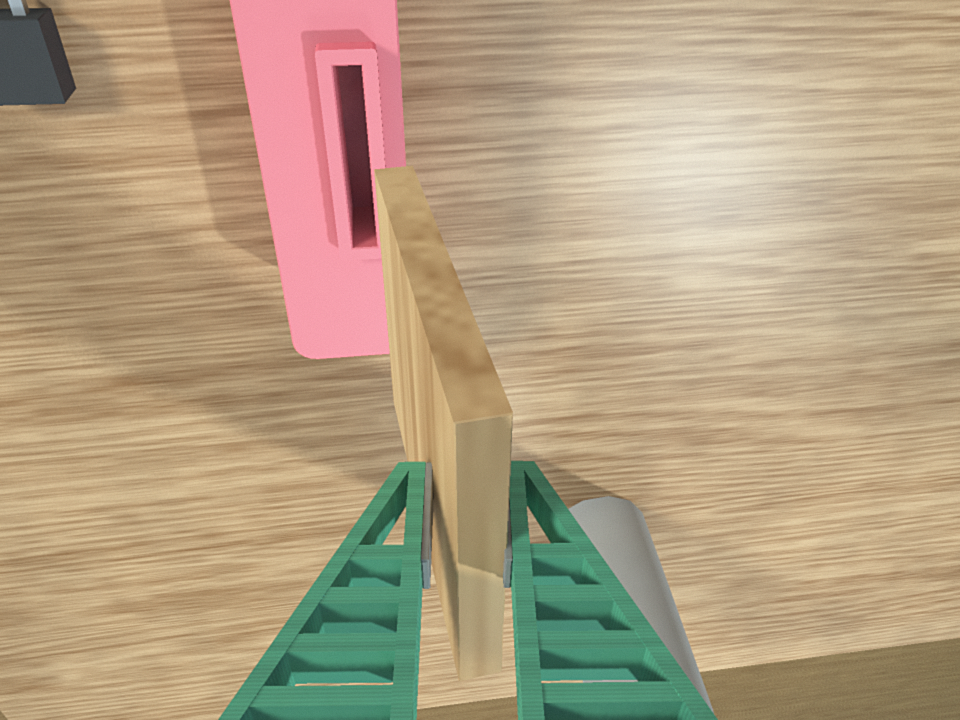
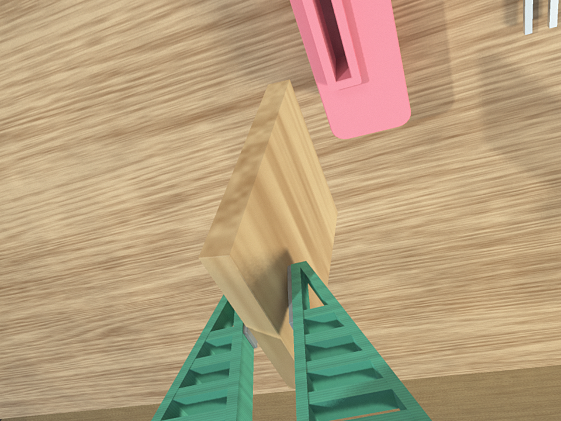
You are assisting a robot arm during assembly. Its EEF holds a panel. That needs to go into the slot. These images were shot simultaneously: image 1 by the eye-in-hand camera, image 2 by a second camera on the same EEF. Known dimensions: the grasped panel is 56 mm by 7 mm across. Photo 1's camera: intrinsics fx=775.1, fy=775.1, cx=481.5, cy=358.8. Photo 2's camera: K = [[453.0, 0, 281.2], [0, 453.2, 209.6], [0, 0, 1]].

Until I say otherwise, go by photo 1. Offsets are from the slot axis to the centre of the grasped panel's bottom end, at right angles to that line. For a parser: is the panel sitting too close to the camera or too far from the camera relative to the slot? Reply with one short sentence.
It is too close to the camera.
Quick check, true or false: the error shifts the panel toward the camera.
True
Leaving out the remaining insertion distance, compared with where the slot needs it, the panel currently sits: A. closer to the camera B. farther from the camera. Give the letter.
A
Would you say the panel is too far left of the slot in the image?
No
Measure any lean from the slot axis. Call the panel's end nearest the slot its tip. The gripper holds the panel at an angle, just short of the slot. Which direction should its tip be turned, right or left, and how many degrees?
Right, 6 degrees
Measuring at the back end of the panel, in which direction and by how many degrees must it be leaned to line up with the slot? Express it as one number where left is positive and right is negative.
+6°
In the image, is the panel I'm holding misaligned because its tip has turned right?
No
